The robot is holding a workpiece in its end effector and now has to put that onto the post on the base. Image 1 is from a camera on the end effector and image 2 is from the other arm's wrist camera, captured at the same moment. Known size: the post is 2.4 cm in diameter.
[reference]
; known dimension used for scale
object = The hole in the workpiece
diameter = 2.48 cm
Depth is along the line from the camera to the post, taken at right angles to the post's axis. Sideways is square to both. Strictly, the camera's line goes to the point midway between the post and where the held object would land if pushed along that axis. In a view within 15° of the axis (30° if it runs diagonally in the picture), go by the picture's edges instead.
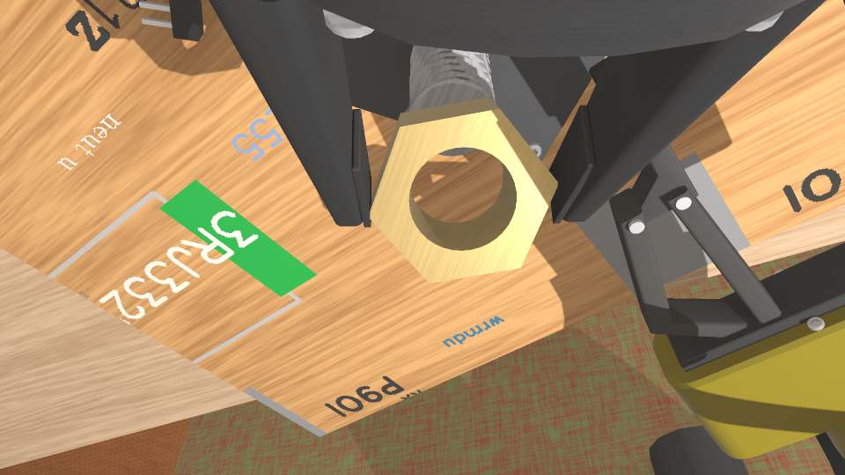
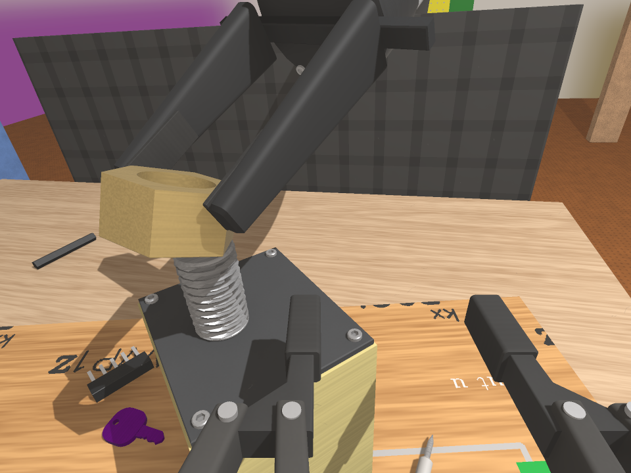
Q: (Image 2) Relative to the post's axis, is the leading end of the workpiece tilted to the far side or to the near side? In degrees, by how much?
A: Near side, 9°

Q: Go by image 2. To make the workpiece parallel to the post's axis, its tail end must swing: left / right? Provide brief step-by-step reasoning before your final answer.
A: Leading end at [172, 237]
20 mm back along its center line: [177, 180]
If it were straight, that would be at [155, 184]
The difference has a component of 22.2 px right
At about 3.26 px/mm, that's 22.2 / 3.26 = 6.8 mm
Its tail end leans asin(6.8 / 20) = 20° that way, so its leading end points left
So: Left

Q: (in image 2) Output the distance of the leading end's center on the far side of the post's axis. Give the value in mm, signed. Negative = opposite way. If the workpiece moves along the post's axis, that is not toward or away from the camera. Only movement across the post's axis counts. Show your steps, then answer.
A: Image 2: leading end at [172, 237], post at [202, 246]
Image 1: leading end at [455, 178], post at [453, 121]
Let g be the gap along the axis, d the offset away from image 2's camera, and s the offset to the right in image 2
s ≈ -9.2 mm
In image 2 it looks 5.6 mm out along the axis: 0.86 g + 0.5 d + 0.02 s = 5.6
In image 1 it looks -0.2 mm across the axis (right is positive): -0.83 d + 0.56 s = -0.2
Solving: g = 10.2 mm, d = -6.0 mm
So: -6.0
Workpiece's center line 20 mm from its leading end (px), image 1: [462, 199]
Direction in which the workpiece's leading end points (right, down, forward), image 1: [-0.02, -0.33, 0.94]
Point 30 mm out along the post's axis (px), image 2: [183, 172]
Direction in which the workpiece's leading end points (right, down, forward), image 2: [-0.20, 0.94, 0.27]
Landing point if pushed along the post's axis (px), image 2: [179, 261]
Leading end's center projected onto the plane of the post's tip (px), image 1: [454, 156]
